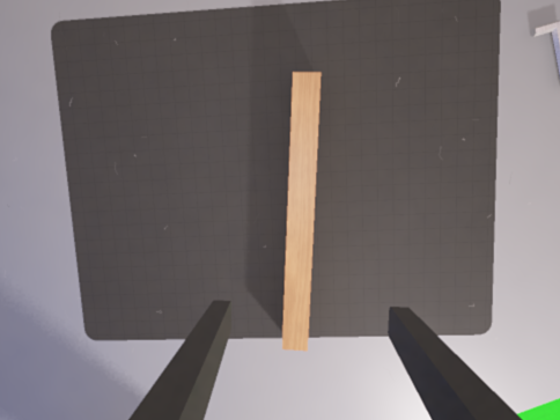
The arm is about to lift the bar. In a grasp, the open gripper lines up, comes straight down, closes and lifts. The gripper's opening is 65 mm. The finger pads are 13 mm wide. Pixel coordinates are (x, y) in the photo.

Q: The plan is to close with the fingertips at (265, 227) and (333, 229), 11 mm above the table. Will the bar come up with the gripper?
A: Yes
